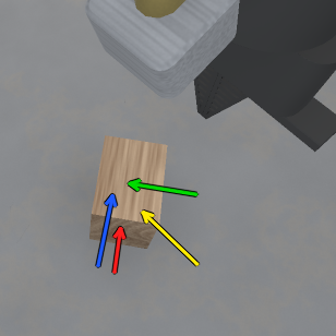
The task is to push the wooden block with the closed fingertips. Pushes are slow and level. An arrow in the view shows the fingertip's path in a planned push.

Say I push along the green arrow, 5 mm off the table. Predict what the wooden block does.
It slides, and turns counterclockwise by about 50° (seen from above).
